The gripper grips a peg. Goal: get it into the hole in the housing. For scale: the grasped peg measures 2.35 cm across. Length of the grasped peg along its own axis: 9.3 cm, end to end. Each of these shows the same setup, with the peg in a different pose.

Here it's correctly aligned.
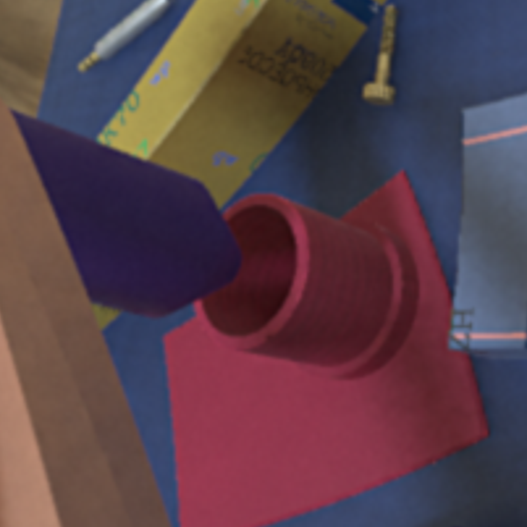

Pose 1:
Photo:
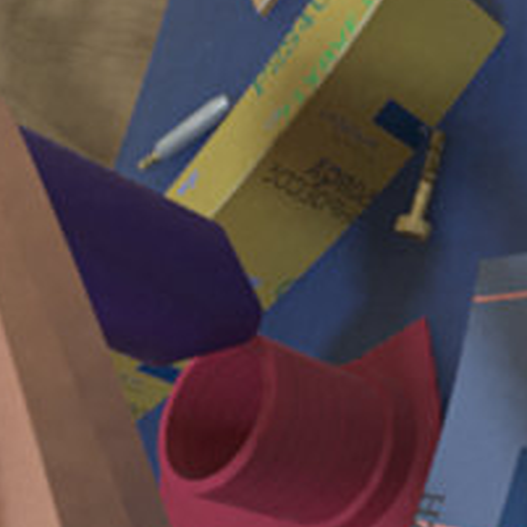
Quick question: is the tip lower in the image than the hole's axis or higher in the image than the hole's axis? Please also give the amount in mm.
Higher, 14.9 mm
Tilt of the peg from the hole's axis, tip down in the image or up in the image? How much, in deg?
0°
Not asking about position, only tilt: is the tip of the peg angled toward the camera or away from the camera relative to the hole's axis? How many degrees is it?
0°

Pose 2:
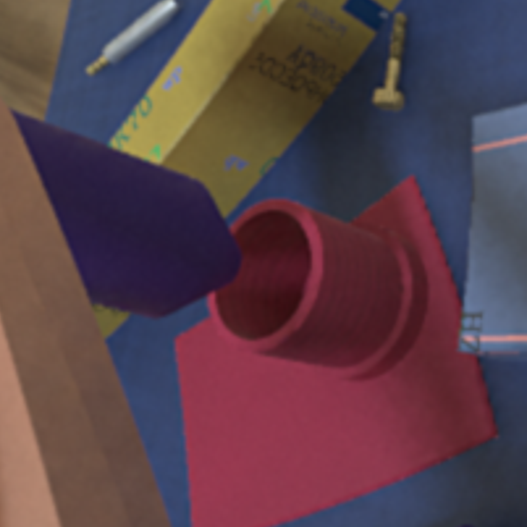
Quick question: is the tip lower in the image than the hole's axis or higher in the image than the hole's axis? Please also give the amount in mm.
0.0 mm
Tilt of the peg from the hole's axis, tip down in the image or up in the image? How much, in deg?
0°
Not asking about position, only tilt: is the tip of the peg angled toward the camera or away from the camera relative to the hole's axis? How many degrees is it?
0°
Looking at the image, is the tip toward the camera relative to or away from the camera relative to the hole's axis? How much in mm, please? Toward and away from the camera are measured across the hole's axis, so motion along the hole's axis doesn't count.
0.0 mm

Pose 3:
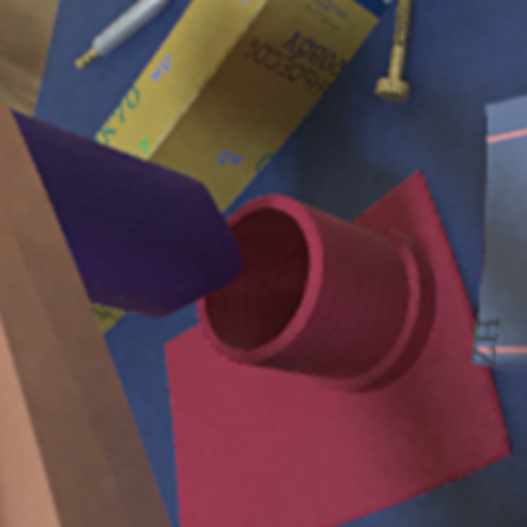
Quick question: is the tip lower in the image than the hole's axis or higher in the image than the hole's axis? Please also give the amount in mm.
Higher, 0.9 mm
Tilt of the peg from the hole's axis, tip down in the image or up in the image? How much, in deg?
0°
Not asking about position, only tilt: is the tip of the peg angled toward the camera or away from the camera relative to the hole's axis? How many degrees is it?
0°
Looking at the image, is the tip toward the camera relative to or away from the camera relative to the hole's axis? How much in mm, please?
Away, 7.6 mm

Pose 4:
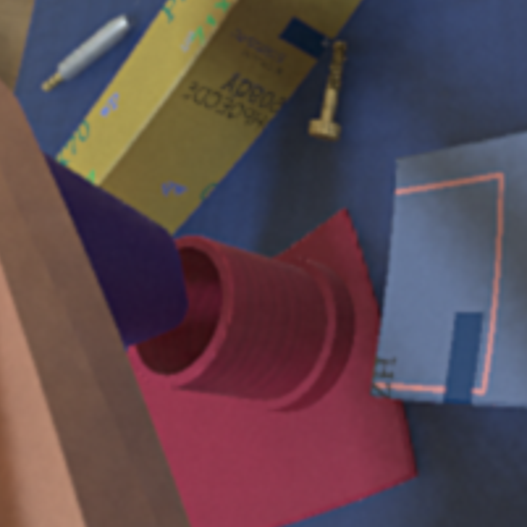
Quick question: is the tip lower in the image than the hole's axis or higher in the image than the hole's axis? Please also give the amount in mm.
0.0 mm
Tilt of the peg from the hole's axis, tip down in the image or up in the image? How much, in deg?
Down, 9°
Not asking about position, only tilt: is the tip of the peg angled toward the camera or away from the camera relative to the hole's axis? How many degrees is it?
Away, 8°
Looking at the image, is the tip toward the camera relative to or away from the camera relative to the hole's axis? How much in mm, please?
Away, 0.1 mm

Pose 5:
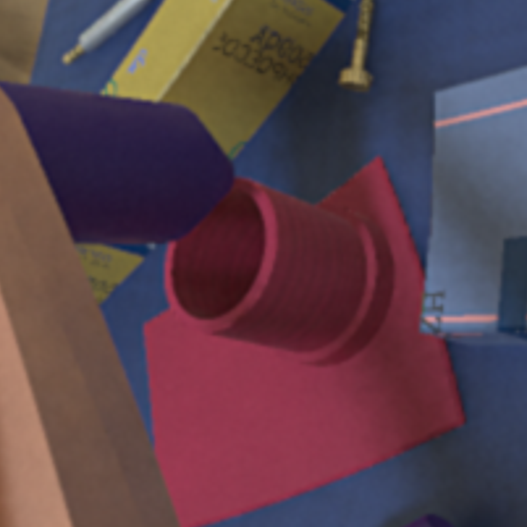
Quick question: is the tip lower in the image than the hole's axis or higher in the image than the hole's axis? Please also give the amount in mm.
Higher, 13.1 mm
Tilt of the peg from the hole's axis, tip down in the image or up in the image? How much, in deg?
Up, 12°
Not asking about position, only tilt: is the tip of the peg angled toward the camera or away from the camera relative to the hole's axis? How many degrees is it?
Away, 8°
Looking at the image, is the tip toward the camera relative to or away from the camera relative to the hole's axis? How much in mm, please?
Away, 4.7 mm

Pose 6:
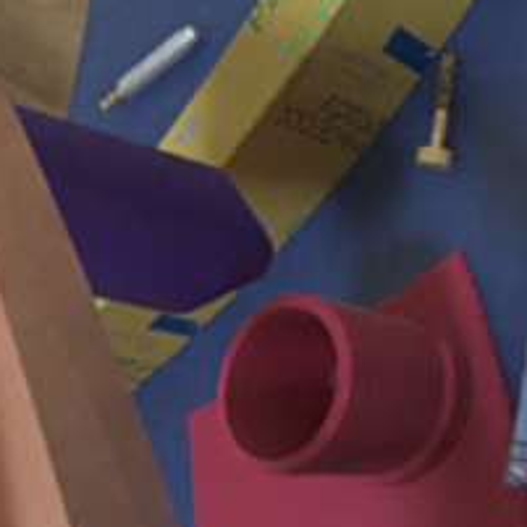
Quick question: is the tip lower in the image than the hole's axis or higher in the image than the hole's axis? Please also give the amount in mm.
Higher, 18.5 mm
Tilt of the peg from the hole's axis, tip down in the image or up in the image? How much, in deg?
Up, 1°
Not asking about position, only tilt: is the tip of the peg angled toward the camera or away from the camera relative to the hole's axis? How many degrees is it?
Toward, 4°
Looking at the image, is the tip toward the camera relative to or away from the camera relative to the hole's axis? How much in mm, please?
Away, 10.3 mm

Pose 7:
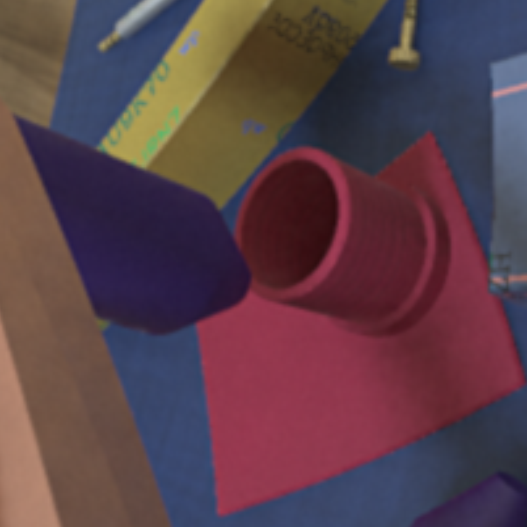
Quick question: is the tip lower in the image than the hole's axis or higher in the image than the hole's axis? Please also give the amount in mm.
Lower, 12.7 mm
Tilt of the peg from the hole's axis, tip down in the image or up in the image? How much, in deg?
Down, 2°
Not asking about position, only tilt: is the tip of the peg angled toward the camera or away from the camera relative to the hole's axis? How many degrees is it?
Toward, 4°
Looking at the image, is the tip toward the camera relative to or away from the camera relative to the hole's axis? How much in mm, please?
Toward, 3.3 mm
